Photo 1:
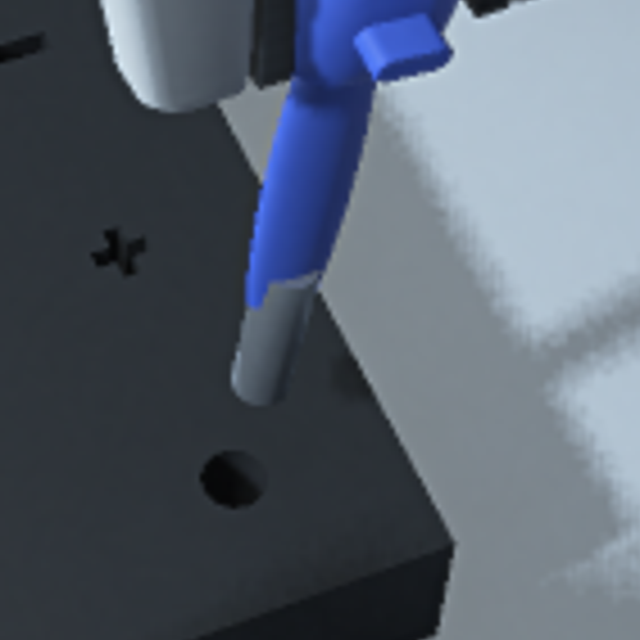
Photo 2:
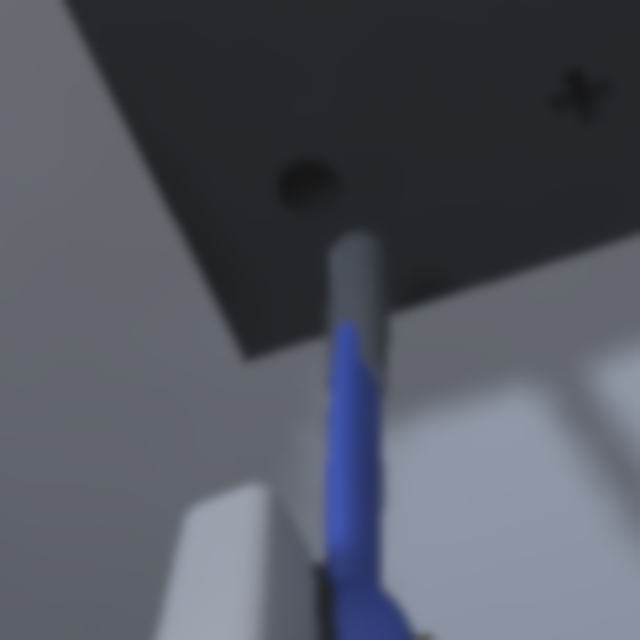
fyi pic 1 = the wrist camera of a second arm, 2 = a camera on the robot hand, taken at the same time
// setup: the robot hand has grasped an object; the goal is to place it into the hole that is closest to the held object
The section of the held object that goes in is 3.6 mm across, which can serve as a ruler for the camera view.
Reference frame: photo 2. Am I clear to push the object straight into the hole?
No. Tilt the object's tail end 3.0° left and 4.9° towards the camera, pivoting on its leading end. Shift the object 3.6 mm left and 1.0 mm towards the camera. Then push it straight in.
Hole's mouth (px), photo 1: (234, 479)
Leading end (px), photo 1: (260, 382)
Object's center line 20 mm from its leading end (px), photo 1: (311, 175)
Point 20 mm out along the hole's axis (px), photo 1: (249, 294)
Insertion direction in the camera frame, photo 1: [-0.03, 0.62, 0.78]
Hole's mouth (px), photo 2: (309, 187)
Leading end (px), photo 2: (360, 255)
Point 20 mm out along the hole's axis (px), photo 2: (284, 372)
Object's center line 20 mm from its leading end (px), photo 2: (355, 481)
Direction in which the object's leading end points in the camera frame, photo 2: [0.01, -0.48, 0.88]
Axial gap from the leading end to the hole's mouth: 5.5 mm
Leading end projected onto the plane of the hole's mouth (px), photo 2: (365, 208)
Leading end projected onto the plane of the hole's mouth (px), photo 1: (256, 430)

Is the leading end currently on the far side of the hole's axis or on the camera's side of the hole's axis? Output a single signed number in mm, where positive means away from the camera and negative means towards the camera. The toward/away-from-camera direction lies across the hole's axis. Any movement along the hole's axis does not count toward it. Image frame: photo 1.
+3.6

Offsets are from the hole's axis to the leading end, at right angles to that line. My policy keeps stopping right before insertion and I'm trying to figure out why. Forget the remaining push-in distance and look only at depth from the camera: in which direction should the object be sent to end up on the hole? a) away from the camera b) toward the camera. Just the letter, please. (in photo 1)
b
